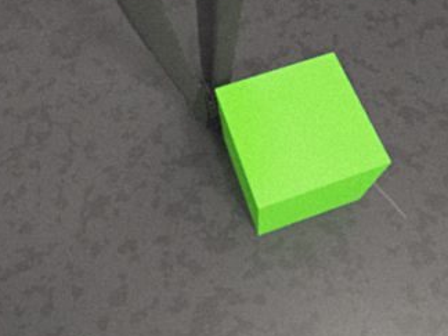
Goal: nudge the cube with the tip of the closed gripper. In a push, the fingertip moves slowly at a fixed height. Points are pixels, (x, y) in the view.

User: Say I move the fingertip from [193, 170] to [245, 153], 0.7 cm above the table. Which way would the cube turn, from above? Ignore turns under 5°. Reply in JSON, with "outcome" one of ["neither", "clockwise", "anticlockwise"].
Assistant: {"outcome": "clockwise"}
